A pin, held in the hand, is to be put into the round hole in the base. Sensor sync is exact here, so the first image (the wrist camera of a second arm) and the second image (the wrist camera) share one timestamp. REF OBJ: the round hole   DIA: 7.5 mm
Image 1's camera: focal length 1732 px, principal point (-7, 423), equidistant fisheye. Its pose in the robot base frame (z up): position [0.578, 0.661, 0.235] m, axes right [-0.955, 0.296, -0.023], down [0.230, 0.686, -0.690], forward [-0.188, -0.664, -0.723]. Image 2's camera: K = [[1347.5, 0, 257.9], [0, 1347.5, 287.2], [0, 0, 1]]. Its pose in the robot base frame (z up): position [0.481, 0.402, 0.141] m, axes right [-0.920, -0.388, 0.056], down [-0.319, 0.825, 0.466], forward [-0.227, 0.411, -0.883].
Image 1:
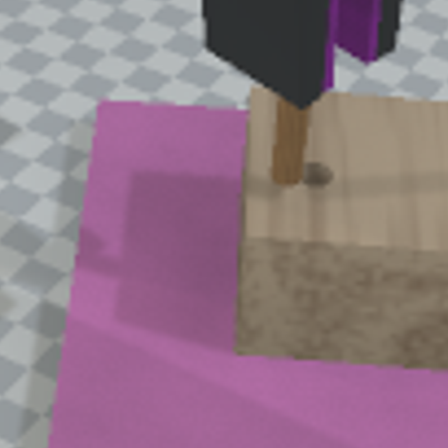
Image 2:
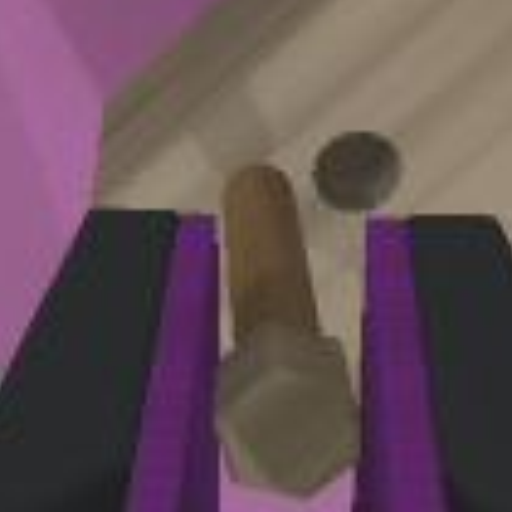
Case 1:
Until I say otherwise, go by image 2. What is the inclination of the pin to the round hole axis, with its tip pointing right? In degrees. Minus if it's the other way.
0.0
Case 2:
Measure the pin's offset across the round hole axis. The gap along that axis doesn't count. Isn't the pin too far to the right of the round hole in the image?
No
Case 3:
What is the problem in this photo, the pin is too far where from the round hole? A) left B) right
A
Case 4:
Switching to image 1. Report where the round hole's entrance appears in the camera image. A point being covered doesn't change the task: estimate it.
(314, 174)
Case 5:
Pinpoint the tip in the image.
(286, 176)
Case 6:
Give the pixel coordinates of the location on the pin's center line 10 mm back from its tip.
(291, 132)
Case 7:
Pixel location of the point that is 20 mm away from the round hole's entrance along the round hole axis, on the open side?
(325, 86)
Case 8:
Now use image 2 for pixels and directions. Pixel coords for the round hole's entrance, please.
(357, 172)
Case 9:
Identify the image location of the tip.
(258, 197)
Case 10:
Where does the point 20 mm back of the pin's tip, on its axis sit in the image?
(274, 317)
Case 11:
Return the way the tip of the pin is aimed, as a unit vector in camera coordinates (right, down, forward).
[-0.06, -0.47, 0.88]
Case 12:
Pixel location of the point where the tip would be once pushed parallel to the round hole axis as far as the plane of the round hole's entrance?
(255, 177)
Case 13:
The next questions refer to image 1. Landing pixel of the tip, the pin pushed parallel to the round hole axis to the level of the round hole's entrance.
(284, 193)
